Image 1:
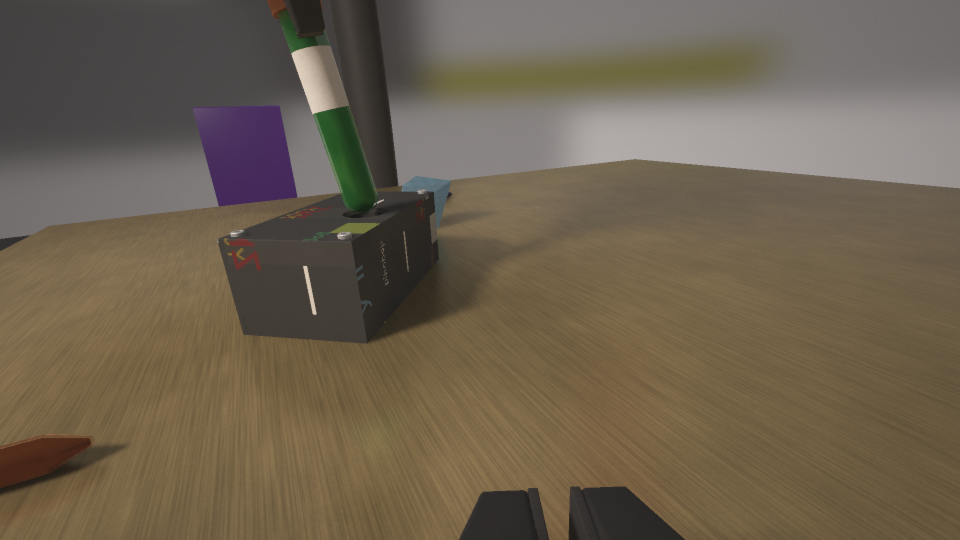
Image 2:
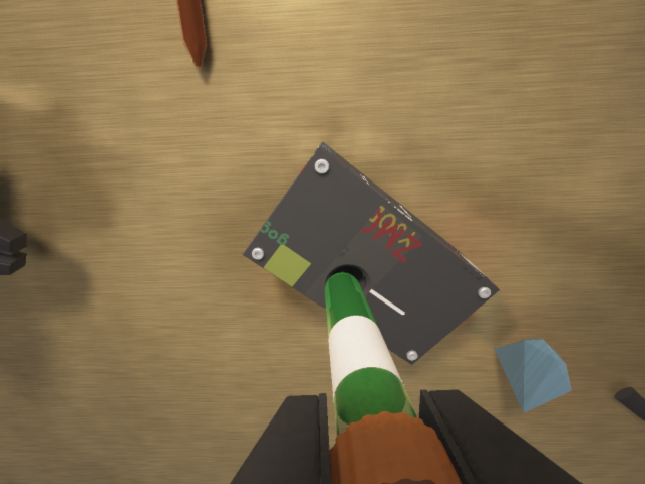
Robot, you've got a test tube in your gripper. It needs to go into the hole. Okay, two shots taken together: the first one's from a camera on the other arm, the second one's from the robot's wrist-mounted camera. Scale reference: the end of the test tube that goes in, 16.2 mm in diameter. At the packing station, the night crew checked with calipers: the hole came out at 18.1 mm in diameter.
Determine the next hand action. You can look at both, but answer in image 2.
Swing the test tube's rear end 4.1 degrees left and 9.7 degrees away from the camera, pivoting on its tip. Move the test tube 3 mm right and 1 mm away from the camera. Then slide it straight in.
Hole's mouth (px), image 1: (365, 212)
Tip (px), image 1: (365, 213)
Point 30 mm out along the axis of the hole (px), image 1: (356, 149)
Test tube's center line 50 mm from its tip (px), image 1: (329, 104)
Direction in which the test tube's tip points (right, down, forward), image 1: [0.22, 0.90, 0.37]
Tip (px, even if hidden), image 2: (340, 284)
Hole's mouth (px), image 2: (347, 285)
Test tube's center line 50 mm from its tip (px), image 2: (355, 344)
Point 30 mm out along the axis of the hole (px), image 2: (351, 326)
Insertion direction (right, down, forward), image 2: [0.03, -0.37, 0.93]
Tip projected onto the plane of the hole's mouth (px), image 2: (340, 284)
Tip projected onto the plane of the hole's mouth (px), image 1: (365, 214)
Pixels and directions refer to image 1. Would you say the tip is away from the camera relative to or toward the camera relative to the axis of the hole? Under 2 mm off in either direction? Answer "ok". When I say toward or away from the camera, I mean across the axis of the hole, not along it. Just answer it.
Toward
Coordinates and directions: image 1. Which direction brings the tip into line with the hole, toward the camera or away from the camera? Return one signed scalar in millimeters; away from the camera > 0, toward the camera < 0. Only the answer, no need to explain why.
3
